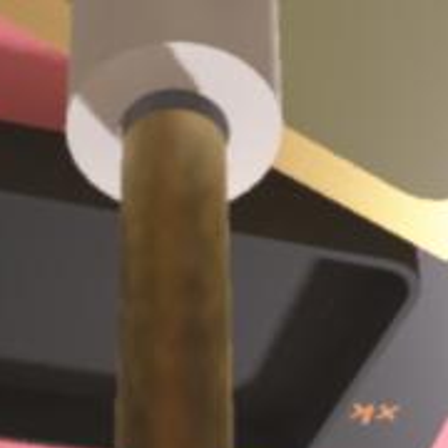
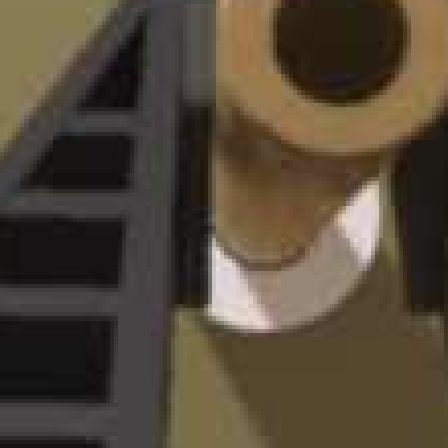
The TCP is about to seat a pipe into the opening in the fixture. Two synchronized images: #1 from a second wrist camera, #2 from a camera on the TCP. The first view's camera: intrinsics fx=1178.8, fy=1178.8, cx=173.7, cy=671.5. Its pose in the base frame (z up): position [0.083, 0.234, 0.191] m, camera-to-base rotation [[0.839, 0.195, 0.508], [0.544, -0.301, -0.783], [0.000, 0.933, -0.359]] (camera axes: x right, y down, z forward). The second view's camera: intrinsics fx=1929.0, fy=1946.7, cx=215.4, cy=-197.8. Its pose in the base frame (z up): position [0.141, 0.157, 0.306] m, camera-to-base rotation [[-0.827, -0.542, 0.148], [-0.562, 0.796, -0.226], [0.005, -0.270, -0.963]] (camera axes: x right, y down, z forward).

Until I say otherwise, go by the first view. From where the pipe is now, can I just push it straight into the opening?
Yes. It's lined up and straight, so slide it straight in.
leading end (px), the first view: (174, 151)
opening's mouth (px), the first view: (174, 134)
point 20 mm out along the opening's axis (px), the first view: (174, 266)
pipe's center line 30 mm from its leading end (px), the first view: (174, 357)
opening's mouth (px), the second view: (266, 210)
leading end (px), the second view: (266, 206)
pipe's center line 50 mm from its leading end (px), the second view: (283, 167)
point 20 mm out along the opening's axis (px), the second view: (271, 197)
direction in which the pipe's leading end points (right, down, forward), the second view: [0.00, 0.27, 0.96]
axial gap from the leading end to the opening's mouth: 0.25 cm
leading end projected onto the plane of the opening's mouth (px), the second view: (266, 208)
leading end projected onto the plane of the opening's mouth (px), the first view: (174, 136)
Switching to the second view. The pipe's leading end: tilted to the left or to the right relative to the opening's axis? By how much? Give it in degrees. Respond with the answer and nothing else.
0°
